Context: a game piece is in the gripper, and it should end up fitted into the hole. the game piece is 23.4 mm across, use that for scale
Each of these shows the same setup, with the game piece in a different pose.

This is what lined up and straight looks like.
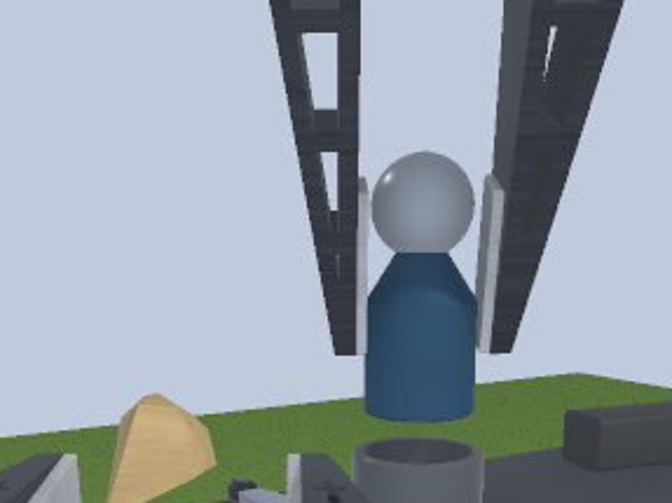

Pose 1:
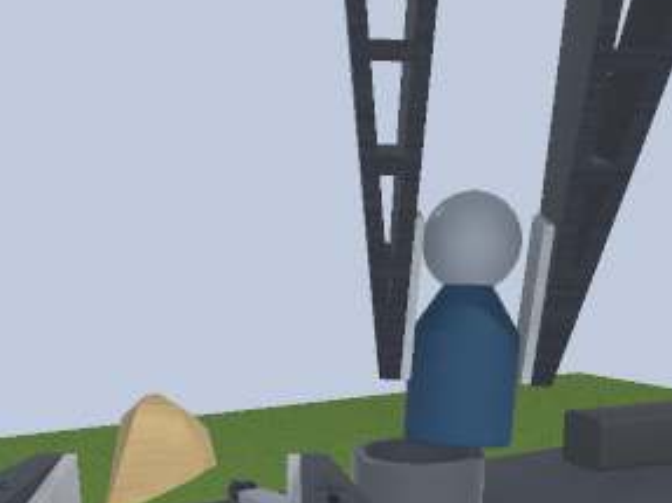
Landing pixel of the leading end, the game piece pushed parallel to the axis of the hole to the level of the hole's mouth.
[456, 448]
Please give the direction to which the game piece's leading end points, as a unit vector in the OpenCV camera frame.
[-0.04, 0.99, 0.16]

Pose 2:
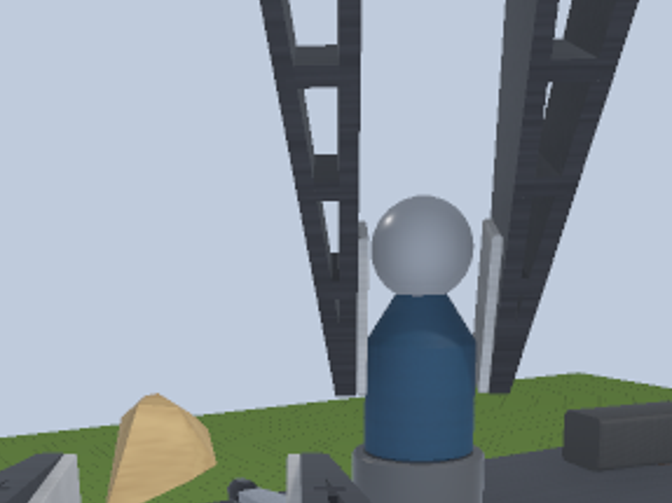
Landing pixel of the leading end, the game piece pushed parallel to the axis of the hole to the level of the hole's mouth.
[418, 450]
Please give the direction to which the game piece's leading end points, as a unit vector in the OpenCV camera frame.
[0.02, 0.96, 0.27]
